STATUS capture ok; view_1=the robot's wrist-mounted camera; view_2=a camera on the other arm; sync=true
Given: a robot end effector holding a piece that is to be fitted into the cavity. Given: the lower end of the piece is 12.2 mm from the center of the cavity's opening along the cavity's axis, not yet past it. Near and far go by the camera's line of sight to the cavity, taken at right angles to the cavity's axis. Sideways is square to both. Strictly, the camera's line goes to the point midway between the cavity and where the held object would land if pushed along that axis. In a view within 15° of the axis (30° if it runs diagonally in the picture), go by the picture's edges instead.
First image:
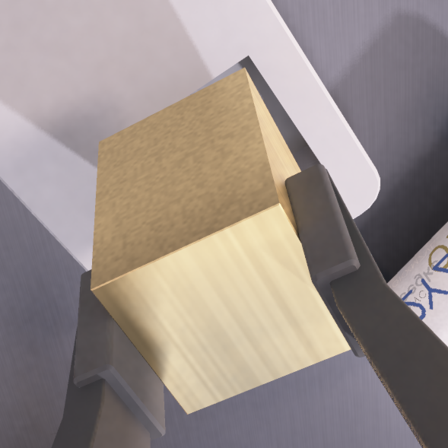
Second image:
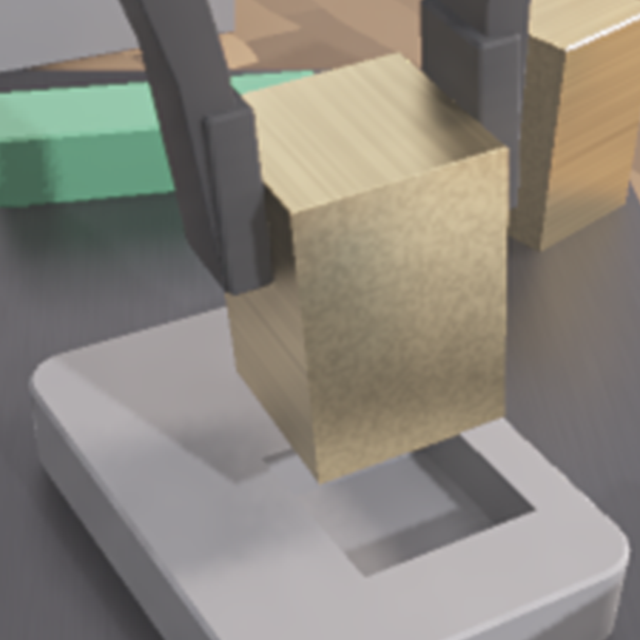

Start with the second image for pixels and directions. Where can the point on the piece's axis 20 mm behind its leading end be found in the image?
[359, 273]
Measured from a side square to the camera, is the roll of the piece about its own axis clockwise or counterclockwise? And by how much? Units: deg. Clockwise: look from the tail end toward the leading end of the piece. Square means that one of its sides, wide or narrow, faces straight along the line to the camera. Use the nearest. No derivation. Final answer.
23.9° counterclockwise
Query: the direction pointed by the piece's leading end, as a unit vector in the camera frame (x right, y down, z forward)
[0.02, 0.70, 0.71]
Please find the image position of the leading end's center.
[367, 394]
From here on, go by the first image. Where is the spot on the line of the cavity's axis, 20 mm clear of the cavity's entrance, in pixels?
[243, 209]
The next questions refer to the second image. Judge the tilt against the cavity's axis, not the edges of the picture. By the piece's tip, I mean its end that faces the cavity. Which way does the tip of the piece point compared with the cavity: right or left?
Right
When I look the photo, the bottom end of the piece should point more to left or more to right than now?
left
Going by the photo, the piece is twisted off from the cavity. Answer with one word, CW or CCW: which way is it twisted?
CW
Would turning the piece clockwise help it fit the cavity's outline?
No.
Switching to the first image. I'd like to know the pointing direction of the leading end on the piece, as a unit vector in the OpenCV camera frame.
[-0.01, -0.57, 0.82]
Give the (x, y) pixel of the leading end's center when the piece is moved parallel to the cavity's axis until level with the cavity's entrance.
[196, 135]
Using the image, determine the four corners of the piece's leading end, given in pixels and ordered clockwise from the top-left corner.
[98, 141], [244, 66], [312, 191], [175, 253]
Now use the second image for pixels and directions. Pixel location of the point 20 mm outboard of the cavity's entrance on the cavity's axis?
[406, 369]
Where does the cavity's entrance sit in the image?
[398, 483]
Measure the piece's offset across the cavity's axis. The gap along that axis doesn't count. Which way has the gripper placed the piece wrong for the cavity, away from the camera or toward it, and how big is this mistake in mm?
Away from the camera, 4 mm.
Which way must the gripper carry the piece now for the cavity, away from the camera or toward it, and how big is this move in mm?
Toward the camera, 4 mm.
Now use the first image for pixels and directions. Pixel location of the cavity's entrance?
[222, 154]
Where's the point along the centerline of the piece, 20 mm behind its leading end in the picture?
[217, 232]
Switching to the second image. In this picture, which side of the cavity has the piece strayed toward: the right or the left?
It has strayed toward the left.
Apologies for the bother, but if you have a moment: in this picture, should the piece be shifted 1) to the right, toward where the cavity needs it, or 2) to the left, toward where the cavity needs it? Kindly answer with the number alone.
1
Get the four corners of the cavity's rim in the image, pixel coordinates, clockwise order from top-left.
[261, 458], [428, 401], [538, 510], [364, 578]
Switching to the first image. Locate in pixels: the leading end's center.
[207, 166]
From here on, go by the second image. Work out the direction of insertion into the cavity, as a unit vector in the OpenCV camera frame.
[-0.07, 0.72, 0.69]
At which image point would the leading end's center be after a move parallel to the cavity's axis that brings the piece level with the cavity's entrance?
[364, 462]
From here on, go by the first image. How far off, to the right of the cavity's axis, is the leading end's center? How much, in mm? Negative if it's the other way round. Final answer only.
-3
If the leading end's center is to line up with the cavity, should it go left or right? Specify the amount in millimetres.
3 mm right
